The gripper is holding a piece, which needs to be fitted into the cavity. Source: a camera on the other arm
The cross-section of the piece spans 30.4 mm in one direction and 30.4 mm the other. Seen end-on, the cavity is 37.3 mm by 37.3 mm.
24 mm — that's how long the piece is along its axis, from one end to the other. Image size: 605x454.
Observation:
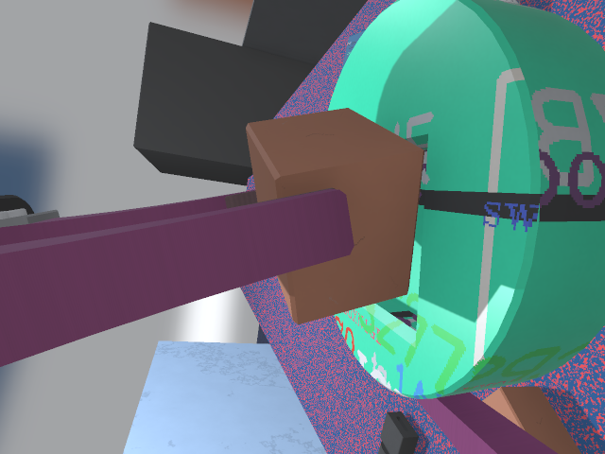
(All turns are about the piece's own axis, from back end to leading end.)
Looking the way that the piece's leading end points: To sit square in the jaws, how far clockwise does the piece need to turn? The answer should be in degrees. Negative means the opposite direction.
-23
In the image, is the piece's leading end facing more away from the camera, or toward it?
away
